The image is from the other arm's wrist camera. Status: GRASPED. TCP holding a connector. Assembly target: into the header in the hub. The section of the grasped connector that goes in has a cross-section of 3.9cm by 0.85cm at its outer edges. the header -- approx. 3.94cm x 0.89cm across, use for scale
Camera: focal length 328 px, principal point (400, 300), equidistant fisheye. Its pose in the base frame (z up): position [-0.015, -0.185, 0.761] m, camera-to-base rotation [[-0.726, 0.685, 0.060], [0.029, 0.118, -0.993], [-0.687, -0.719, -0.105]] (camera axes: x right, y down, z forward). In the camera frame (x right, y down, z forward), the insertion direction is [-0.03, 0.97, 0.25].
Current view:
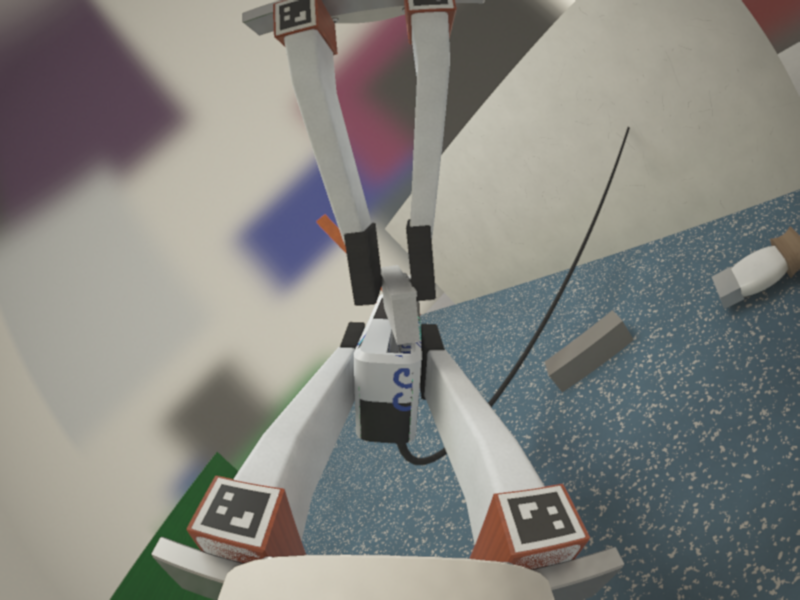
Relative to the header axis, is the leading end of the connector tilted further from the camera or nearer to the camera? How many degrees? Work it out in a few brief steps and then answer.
If it were straight, the connector would be seen about 71° from end-on
It's seen about 66° from end-on
Its rear end leans 71 - 66 = 5° nearer to the camera, so its leading end points further from the camera
Final answer: 5 degrees further
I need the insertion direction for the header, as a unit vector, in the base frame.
[0.70, -0.14, -0.70]
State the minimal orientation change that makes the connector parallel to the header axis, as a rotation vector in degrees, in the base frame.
[3, -8, 4]
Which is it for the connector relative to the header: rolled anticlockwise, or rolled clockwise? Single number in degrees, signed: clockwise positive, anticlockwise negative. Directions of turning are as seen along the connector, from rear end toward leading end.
-12
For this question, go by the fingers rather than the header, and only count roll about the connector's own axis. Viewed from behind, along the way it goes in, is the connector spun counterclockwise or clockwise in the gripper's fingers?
counterclockwise
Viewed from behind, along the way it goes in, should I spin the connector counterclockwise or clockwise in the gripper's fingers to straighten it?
clockwise
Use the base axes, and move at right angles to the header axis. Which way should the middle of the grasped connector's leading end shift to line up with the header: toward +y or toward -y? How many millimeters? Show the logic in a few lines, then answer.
Move to the right ≈ 0.6 mm, along [-0.70, 0.04, -0.71]
Move further from the camera ≈ -3.9 mm, along [-0.13, -0.99, 0.07]
y: 0.6 × 0.04 + -3.9 × -0.99 = 3.9 mm
Final answer: 3.9 mm +y
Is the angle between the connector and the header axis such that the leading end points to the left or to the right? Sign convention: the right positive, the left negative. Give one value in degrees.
8
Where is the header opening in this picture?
(401, 334)
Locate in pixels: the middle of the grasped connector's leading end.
(399, 323)
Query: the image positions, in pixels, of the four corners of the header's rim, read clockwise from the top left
(393, 319), (412, 319), (411, 354), (386, 352)
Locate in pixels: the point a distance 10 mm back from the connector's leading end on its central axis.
(397, 301)
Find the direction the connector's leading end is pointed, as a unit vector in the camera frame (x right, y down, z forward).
[0.10, 0.93, 0.34]
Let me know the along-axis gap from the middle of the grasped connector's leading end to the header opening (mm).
3.5
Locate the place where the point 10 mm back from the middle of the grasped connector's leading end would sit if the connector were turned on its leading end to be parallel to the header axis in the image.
(400, 300)
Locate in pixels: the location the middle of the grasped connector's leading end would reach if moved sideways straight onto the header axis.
(401, 326)
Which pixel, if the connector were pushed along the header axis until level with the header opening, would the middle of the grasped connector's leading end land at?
(399, 330)
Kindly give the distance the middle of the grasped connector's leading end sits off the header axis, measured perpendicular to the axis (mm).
3.9
